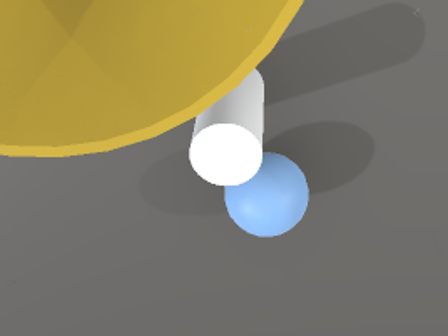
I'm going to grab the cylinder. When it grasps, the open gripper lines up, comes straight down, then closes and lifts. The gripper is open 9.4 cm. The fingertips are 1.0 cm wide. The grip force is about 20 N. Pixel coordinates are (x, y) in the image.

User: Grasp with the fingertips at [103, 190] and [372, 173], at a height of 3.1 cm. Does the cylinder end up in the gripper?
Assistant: No
